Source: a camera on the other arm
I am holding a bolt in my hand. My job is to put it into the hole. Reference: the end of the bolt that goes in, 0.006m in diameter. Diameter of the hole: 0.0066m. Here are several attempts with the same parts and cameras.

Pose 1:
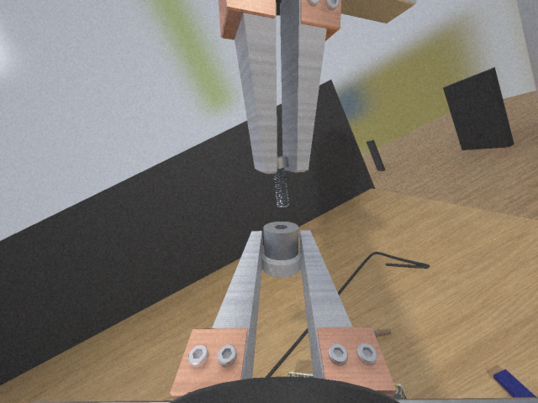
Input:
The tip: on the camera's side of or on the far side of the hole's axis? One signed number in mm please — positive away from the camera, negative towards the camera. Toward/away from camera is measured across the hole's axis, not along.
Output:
-4.2

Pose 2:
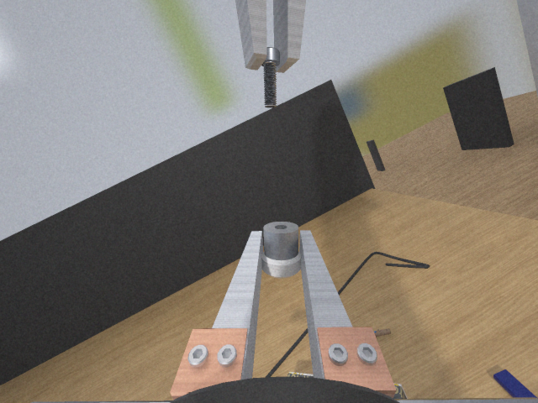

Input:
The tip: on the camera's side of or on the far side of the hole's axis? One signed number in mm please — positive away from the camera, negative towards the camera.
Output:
+3.6
